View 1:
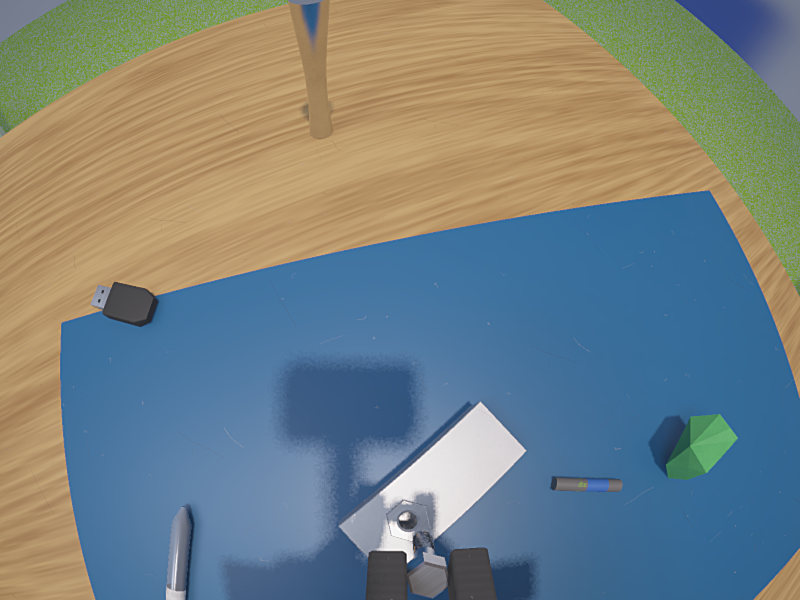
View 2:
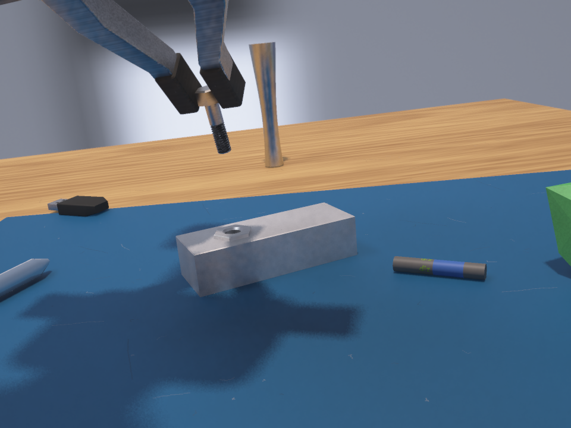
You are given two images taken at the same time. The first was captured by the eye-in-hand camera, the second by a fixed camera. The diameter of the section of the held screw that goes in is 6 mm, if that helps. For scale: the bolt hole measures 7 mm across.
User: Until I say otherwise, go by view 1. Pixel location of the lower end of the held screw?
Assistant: [422, 539]

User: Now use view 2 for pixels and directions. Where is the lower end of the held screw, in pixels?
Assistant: [224, 151]

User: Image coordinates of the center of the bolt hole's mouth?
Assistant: [232, 230]

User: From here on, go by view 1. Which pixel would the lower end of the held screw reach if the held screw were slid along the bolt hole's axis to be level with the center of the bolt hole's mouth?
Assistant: [410, 520]

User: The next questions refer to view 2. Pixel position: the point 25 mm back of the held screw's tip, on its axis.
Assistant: [208, 93]

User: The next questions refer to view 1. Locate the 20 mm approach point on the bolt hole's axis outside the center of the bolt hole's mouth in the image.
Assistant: [414, 531]

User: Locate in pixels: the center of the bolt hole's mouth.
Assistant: [408, 521]

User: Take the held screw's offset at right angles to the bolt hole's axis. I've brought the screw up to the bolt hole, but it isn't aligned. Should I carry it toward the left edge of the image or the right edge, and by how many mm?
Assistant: The left edge, 0.8 mm

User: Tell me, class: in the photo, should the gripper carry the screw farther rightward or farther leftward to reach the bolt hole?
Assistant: It should carry it farther leftward.

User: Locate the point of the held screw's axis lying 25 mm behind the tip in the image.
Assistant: [428, 577]

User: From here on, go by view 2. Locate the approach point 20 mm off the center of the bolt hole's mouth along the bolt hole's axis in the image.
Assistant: [226, 185]

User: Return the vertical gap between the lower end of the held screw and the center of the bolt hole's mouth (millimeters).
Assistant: 34.5 mm

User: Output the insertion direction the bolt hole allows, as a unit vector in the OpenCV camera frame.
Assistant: [0.09, 0.95, 0.30]

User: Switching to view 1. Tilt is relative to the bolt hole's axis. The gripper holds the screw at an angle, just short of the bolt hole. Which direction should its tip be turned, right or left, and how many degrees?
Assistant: Left, 4 degrees

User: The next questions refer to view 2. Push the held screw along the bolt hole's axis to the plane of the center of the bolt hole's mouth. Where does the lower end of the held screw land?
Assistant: [234, 230]

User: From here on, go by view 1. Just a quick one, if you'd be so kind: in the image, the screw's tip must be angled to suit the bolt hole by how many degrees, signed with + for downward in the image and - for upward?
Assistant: +11°

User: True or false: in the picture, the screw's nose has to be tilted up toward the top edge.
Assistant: False

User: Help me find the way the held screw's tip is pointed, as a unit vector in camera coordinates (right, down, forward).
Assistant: [0.00, 0.20, 0.98]
